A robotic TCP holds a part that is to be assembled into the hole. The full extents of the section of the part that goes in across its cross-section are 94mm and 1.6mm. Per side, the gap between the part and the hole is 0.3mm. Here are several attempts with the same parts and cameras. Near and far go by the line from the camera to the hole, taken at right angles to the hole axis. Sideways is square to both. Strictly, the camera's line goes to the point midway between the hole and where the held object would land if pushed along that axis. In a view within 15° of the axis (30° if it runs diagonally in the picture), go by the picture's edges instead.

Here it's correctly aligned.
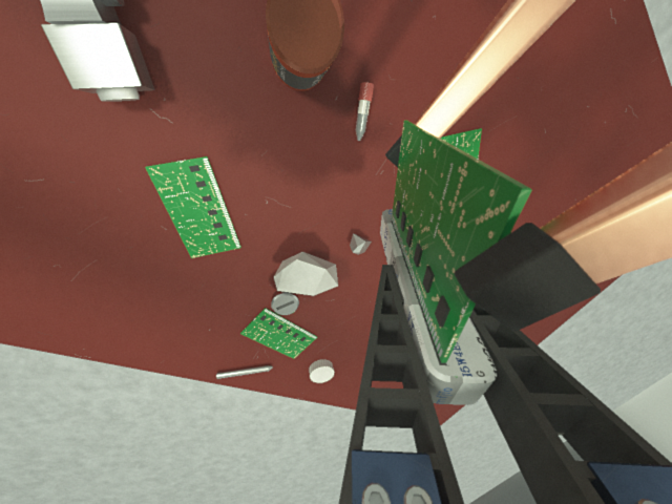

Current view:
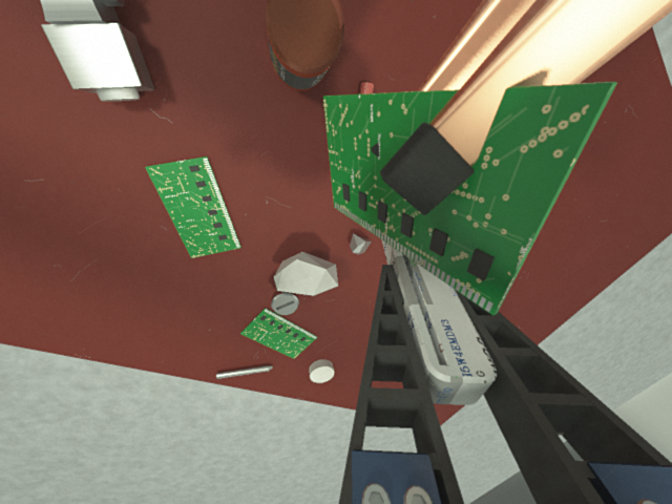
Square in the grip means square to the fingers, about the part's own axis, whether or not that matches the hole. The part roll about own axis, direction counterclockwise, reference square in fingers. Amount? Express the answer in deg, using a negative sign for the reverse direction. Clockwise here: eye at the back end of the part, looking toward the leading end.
32

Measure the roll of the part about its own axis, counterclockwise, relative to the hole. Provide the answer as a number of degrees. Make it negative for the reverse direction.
32

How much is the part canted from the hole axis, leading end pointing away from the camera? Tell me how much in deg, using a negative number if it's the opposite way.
1
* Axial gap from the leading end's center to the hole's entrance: 13 mm

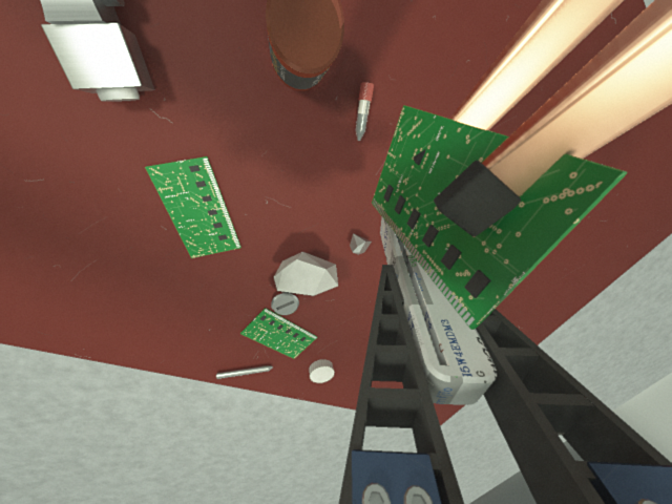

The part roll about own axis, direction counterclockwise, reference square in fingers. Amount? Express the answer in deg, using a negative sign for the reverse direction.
20

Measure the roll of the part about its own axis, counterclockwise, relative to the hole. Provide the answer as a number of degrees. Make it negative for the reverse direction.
16
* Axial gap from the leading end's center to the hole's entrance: 4 mm
